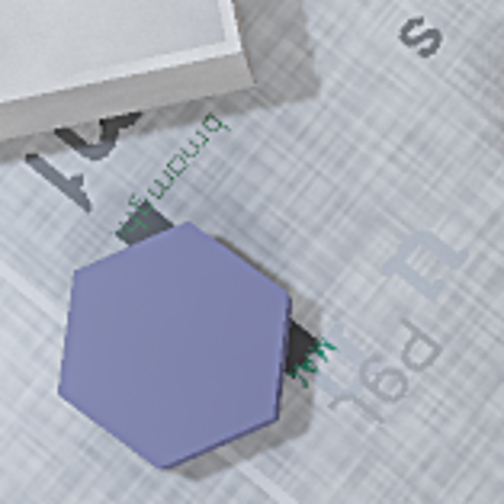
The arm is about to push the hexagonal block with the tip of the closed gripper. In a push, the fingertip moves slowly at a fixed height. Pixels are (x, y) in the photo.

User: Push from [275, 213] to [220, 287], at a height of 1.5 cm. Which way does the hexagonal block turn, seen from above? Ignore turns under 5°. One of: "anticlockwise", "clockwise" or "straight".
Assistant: straight
